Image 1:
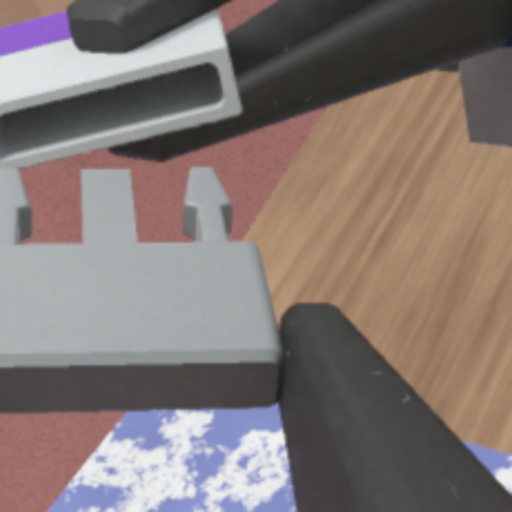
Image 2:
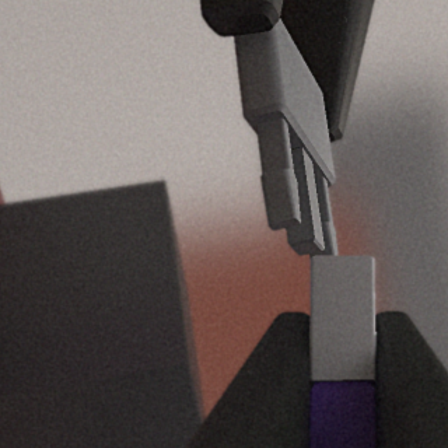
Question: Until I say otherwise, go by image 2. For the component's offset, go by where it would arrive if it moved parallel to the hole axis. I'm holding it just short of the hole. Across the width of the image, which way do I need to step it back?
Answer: To the right.

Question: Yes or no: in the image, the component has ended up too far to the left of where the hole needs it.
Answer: Yes

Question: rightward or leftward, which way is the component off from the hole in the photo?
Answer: leftward

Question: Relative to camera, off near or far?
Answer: Far

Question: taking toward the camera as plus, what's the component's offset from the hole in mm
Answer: -2 mm

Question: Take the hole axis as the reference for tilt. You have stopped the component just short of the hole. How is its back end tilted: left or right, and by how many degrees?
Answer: Left, 8°

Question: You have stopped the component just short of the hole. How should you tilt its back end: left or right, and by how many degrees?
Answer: Right, 8°
